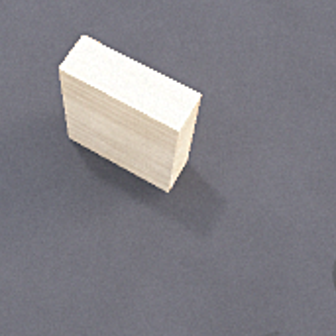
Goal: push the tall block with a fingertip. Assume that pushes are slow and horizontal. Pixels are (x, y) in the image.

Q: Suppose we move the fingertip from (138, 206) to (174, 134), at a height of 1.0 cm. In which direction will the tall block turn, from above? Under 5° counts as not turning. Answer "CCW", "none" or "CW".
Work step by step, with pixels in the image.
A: In the image, it goes mostly up.
The center of mass is at (128, 118). Projected to the push's height, it's at (127, 140).
The push's line passes right of the center of mass.
Pushing up, right of the center of mass, turns it counterclockwise.
Answer: CCW
